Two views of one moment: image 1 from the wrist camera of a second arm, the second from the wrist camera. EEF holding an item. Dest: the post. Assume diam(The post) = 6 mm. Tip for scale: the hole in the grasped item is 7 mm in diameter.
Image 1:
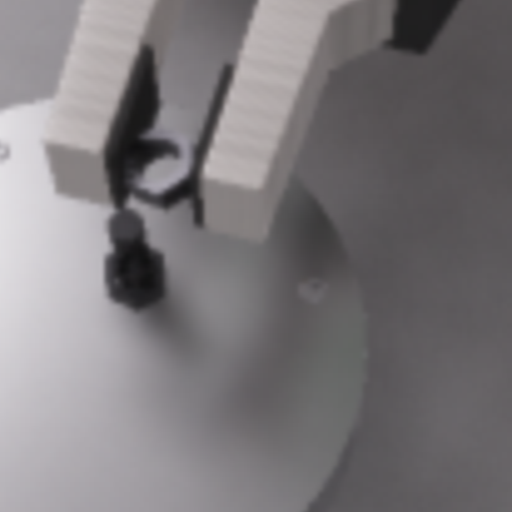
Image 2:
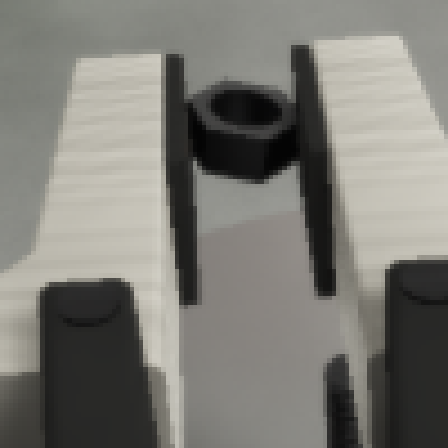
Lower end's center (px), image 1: (166, 178)
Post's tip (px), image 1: (125, 223)
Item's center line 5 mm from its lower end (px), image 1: (158, 159)
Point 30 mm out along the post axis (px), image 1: (105, 123)
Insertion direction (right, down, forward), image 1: [0.01, 0.46, 0.89]
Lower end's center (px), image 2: (239, 154)
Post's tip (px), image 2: (352, 371)
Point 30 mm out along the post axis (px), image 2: (340, 113)
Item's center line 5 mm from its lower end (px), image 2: (245, 109)
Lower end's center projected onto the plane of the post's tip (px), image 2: (255, 354)
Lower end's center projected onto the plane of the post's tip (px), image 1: (177, 255)
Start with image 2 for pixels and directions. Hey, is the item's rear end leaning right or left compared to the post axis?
Right
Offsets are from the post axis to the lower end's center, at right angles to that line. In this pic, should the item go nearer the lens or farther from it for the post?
Nearer
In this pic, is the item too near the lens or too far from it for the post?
Too far
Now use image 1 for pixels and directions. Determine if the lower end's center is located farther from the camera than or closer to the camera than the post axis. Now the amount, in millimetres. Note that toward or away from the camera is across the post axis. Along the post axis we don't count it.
7 mm closer
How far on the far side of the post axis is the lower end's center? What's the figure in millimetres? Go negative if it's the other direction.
-7
